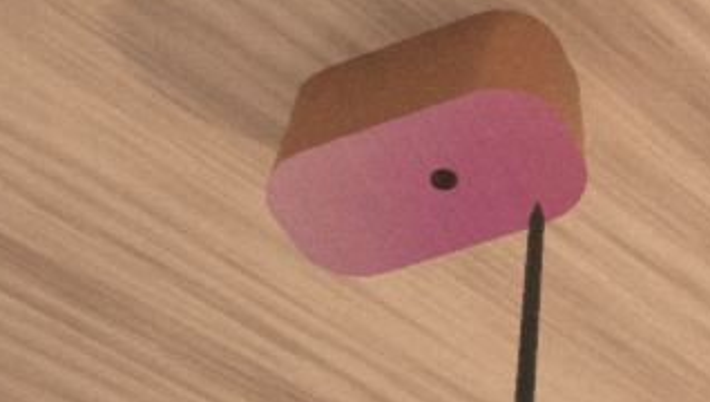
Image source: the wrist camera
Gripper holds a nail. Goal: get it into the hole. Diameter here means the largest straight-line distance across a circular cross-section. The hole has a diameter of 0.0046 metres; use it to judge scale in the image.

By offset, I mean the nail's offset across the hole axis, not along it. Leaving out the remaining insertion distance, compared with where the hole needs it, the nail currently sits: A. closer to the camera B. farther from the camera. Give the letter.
A
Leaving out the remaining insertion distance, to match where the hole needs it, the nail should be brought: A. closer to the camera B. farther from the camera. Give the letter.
B
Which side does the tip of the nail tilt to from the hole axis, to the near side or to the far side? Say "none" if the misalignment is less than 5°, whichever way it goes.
none
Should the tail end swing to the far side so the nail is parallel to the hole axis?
Yes
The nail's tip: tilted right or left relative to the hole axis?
Right
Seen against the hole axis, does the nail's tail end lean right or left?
Left
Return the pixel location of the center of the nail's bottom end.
[538, 201]
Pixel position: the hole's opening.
[444, 179]
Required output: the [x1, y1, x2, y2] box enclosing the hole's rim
[429, 168, 458, 190]
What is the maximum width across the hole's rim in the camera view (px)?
29 px
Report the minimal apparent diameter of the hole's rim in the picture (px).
22 px
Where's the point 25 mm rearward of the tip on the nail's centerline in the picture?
[526, 370]
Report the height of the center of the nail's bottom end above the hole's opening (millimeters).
16 mm
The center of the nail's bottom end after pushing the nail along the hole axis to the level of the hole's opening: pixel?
[536, 121]
